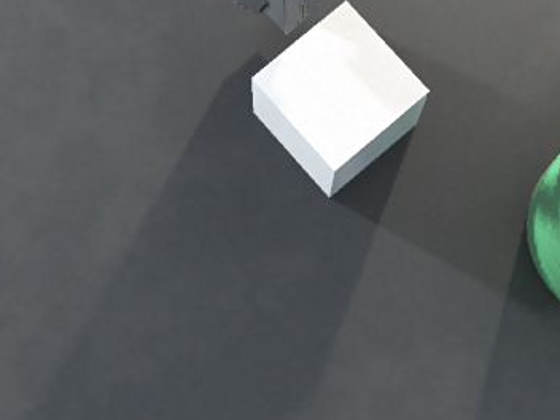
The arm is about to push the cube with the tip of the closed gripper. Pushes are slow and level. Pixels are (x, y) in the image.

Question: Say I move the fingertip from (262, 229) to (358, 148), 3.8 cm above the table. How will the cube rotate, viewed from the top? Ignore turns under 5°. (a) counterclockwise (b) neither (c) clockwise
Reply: a
